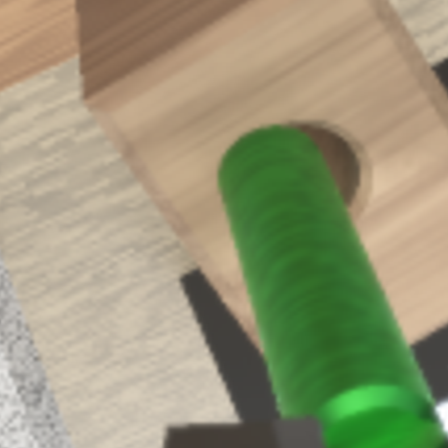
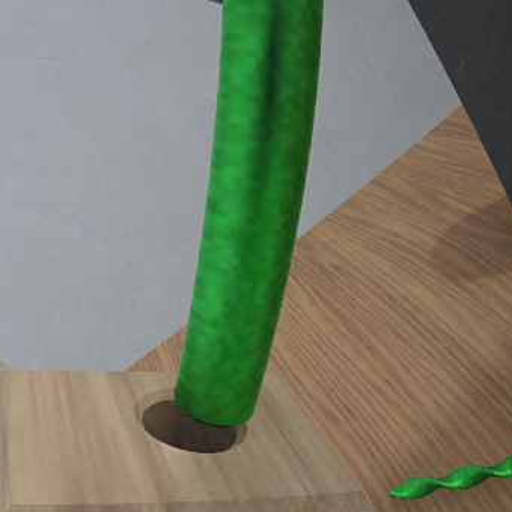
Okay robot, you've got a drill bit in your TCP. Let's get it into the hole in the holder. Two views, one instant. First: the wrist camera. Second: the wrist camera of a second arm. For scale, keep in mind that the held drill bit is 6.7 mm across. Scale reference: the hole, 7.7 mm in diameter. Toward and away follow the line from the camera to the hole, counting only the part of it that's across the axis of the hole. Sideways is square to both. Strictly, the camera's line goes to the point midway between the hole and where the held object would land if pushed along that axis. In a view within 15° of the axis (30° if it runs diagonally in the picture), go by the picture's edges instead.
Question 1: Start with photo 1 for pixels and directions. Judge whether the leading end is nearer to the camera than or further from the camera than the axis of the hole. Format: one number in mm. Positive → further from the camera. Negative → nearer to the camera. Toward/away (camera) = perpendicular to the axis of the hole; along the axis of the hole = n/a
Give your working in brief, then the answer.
Photo 1: leading end at (270, 170), hole at (301, 185)
Photo 2: leading end at (212, 408), hole at (191, 418)
Let g be the gap along the axis, d the offset away from photo 1's camera, and s the offset to the right in photo 1
s ≈ -1.5 mm
In photo 1 it looks -1.6 mm out along the axis: 0.44 g + 0.9 d + 0.02 s = -1.6
In photo 2 it looks 1.1 mm out along the axis: 0.86 g - 0.11 d - 0.5 s = 1.1
Solving: g = 0.2 mm, d = -1.8 mm
Answer: -1.8
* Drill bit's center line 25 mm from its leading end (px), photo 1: (343, 375)
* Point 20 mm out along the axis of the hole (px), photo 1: (362, 342)
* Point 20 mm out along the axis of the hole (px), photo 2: (238, 152)
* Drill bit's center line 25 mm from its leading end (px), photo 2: (268, 80)
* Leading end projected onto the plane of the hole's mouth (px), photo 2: (211, 410)
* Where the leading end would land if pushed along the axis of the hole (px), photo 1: (269, 169)
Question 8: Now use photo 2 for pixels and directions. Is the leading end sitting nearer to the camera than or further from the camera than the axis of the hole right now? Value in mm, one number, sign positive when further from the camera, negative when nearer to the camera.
1.9
